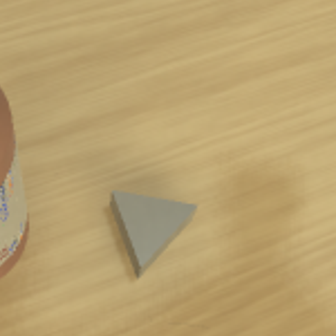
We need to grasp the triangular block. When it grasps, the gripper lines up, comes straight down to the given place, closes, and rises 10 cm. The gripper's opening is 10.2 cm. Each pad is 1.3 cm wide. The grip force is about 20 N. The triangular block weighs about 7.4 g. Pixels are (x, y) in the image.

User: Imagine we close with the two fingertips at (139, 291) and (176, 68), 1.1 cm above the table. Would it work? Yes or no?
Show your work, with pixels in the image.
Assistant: Way in: clear.
The fingers overlap it by 0.5 cm from their tips.
Width at the pads: 2.9 cm
Once gripped, the pads press on it head-on.
Weight: about 7.4 g
Center of mass: (148, 227), 0.4 cm horizontally from the middle of where it's gripped
The pads can hold that.
Answer: Yes
